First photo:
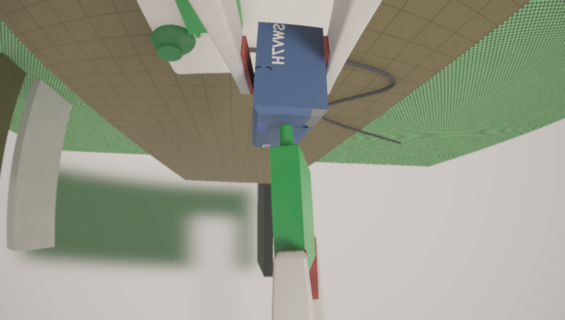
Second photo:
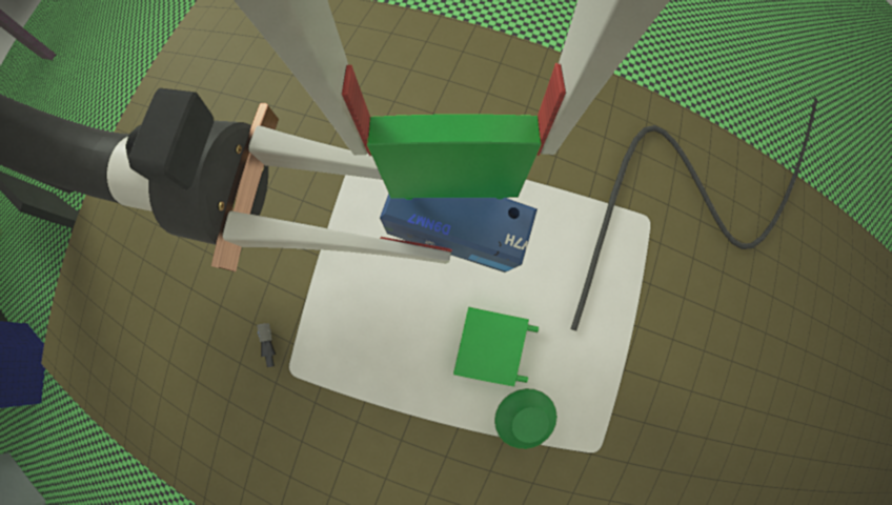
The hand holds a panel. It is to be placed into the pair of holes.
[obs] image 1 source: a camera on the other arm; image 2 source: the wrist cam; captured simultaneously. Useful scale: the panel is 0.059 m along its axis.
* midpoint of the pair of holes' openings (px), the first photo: (294, 137)
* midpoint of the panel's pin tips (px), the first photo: (293, 141)
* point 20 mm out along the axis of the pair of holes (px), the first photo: (293, 176)
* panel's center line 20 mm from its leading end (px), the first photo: (295, 182)
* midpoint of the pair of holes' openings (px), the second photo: (472, 199)
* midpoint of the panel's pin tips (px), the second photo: (454, 194)
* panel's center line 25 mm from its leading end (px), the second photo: (454, 171)
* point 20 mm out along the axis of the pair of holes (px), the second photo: (478, 185)
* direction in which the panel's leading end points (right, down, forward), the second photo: [0.01, 0.22, 0.97]
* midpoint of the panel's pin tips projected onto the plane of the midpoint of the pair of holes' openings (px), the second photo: (453, 196)
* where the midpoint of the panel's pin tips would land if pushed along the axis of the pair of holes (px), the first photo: (293, 133)
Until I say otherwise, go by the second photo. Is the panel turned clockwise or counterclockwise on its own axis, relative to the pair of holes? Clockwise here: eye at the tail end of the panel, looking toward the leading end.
counterclockwise
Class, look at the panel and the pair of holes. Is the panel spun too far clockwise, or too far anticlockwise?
anticlockwise
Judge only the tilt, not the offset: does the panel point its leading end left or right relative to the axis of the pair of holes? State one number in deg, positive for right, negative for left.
6
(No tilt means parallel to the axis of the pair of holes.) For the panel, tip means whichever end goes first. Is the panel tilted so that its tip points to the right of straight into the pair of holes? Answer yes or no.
yes
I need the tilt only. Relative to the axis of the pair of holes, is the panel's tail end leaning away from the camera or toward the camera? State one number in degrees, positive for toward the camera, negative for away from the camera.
-2
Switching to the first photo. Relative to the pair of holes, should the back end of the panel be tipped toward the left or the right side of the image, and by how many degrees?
Toward the left side, 3 degrees
